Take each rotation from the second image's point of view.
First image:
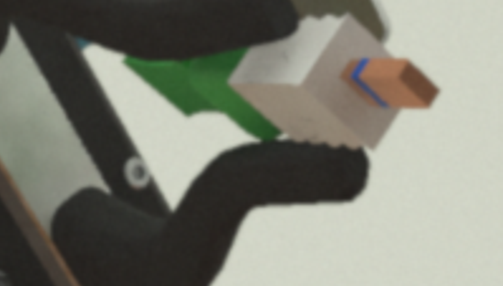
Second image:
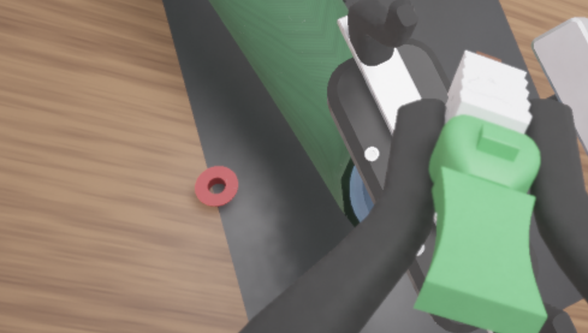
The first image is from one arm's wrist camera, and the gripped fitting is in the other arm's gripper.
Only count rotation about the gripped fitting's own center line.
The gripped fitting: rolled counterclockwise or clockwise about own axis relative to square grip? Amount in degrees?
21° clockwise
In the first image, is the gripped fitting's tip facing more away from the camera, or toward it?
Toward
